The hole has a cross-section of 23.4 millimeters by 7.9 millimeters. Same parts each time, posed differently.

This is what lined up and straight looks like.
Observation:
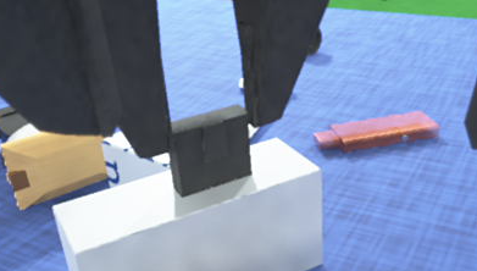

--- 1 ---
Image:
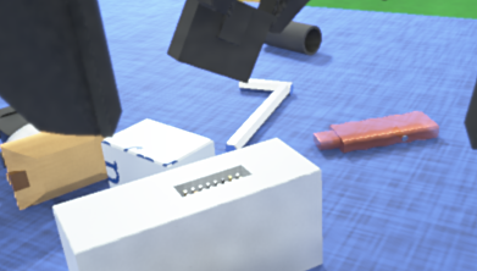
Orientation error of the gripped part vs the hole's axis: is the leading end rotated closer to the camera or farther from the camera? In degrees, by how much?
12 degrees closer
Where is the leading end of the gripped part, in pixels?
[207, 69]
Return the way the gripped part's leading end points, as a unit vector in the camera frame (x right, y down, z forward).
[-0.37, 0.91, 0.20]
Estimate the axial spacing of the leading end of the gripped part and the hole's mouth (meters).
0.035

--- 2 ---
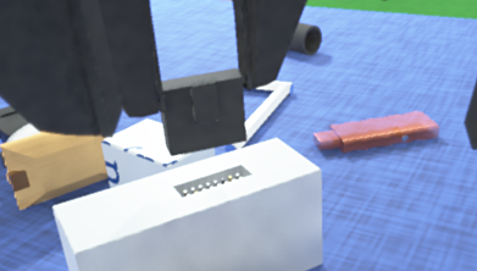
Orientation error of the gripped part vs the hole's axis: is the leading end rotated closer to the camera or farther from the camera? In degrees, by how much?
0 degrees
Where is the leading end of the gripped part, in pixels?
[206, 144]
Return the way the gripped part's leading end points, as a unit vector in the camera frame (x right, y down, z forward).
[0.05, 0.88, 0.47]
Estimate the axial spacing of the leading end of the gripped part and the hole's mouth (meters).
0.011

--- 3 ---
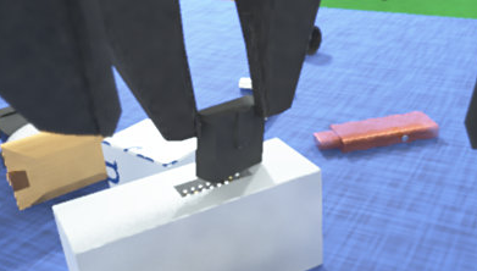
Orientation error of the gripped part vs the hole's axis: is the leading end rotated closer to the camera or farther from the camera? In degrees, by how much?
5 degrees closer
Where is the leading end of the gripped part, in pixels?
[230, 169]
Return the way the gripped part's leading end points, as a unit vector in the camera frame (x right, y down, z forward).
[-0.06, 0.92, 0.38]
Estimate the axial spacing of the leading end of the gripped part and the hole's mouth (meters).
0.002

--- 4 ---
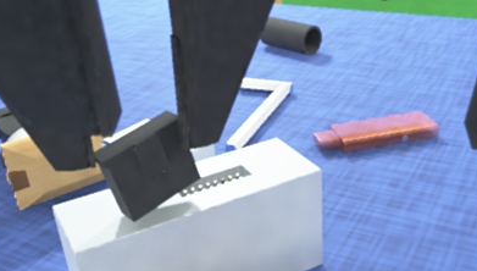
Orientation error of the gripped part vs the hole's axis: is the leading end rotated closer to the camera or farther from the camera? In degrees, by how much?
1 degree farther
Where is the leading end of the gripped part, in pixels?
[162, 195]
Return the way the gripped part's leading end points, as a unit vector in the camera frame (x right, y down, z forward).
[0.24, 0.82, 0.51]
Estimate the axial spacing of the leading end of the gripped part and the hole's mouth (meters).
0.003

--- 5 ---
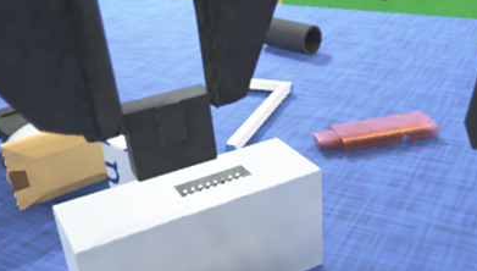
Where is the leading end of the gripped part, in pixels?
[175, 165]
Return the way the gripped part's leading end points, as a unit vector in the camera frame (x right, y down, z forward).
[0.08, 0.88, 0.47]
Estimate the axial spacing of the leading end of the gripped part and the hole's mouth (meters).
0.011
